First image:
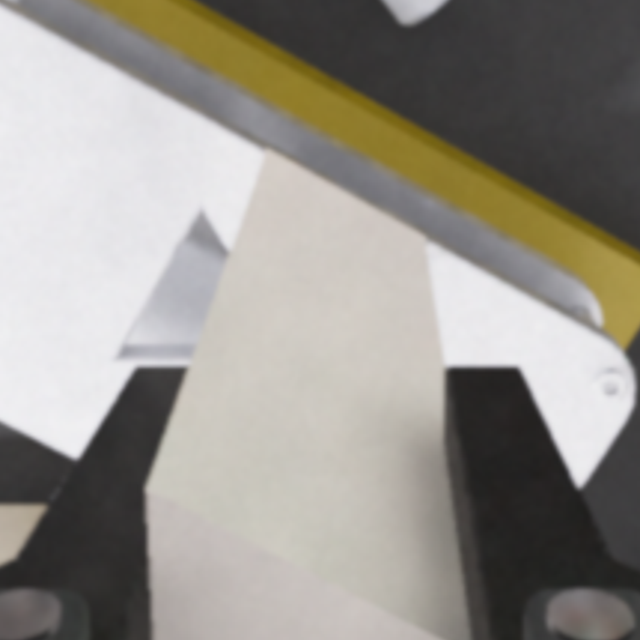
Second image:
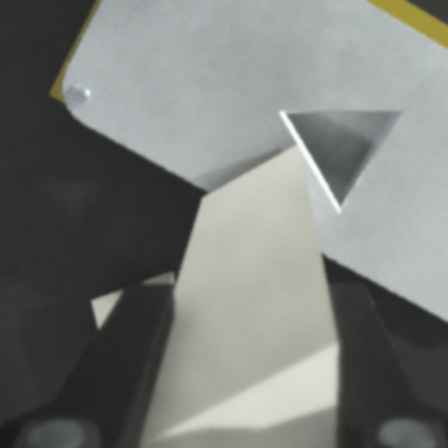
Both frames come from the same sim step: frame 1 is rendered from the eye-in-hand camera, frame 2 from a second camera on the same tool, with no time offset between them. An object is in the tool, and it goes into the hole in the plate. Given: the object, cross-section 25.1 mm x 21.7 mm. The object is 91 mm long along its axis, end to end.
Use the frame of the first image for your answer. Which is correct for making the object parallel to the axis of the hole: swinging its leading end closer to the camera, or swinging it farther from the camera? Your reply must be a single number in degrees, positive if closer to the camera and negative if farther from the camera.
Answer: 0
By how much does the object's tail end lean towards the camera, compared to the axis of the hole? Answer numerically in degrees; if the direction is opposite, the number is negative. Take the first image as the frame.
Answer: 0
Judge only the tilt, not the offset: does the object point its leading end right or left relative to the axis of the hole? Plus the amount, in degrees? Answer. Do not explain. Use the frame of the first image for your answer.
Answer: 0°
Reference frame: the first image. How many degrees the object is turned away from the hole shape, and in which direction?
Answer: 30° counterclockwise
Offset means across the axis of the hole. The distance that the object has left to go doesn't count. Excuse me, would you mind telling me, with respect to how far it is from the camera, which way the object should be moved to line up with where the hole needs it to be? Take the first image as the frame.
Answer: Farther from the camera
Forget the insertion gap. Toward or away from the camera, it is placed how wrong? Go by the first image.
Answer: Too much toward the camera
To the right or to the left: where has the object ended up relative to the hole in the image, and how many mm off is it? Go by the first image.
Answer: To the right, 13.2 mm
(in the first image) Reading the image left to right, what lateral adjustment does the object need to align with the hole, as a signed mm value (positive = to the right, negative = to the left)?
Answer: -13.2 mm
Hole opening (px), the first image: (204, 309)
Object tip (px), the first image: (320, 236)
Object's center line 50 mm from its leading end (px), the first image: (301, 392)
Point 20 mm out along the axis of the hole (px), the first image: (183, 366)
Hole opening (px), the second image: (341, 145)
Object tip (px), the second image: (267, 197)
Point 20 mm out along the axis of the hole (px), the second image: (350, 168)
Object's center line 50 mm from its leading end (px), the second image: (266, 289)
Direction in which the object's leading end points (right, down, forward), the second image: [0.00, -0.23, 0.97]
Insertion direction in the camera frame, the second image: [0.00, -0.23, 0.97]
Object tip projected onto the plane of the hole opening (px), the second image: (267, 194)
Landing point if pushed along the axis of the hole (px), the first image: (321, 231)
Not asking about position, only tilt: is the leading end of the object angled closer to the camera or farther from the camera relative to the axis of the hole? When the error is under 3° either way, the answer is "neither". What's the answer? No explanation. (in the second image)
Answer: neither
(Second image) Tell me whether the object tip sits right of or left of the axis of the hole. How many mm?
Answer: Left, 18.5 mm
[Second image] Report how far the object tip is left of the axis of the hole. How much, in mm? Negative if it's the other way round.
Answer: 18.5
